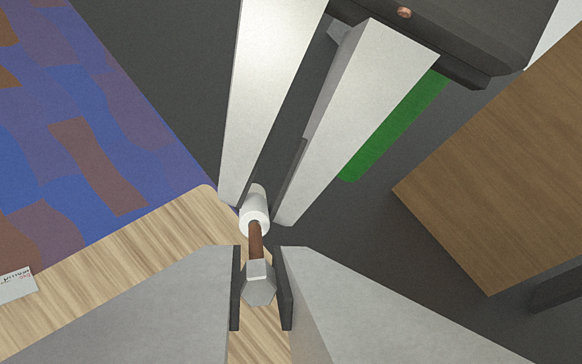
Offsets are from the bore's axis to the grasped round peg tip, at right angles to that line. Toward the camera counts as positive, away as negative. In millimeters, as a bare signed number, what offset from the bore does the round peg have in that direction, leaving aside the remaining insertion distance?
3.0
